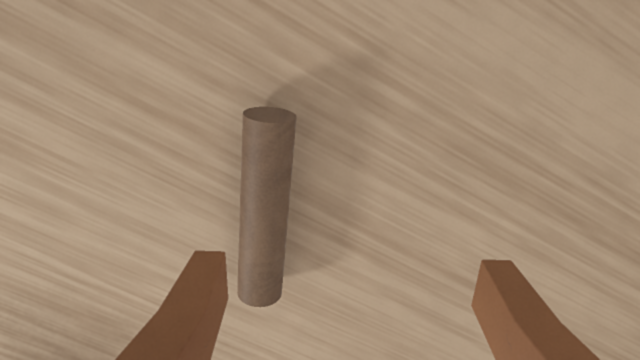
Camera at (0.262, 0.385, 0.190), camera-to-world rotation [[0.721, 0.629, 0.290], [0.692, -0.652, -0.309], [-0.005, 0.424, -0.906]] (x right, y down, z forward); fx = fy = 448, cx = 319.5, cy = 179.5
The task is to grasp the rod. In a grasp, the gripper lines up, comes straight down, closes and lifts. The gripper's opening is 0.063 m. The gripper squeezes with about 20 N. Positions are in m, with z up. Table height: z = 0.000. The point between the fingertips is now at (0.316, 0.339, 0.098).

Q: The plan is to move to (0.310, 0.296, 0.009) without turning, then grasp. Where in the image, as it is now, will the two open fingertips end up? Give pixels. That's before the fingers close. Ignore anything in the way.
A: (194, 204) and (332, 208)

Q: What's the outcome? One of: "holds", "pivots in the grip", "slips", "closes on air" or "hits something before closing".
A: holds

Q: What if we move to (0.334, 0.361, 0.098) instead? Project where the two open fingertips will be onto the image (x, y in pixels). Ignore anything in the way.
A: (336, 266) and (587, 274)

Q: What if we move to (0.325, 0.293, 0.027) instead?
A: (207, 247) and (352, 251)

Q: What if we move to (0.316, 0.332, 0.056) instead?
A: (237, 212) and (422, 218)

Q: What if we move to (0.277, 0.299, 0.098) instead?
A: (7, 283) and (254, 290)

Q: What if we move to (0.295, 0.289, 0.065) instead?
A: (104, 266) and (290, 271)

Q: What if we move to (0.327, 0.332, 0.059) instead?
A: (259, 235) and (443, 241)

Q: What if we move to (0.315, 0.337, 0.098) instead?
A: (218, 280) and (465, 288)
